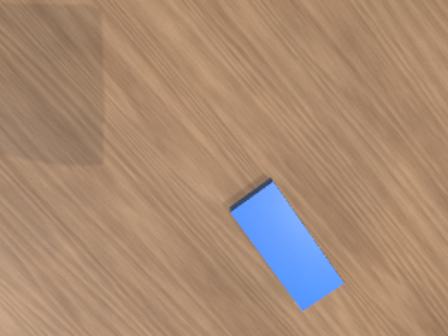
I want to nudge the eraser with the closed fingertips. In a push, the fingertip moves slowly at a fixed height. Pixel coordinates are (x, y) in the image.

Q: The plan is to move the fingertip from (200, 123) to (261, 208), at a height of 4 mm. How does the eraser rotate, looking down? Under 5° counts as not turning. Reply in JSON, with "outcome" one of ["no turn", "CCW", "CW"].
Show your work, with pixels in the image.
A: In the image, it goes mostly down.
The center of mass is at (286, 245).
The push's line passes through the center of mass.
Pushing down, through the center of mass, slides it with almost no turn.
Answer: {"outcome": "no turn"}
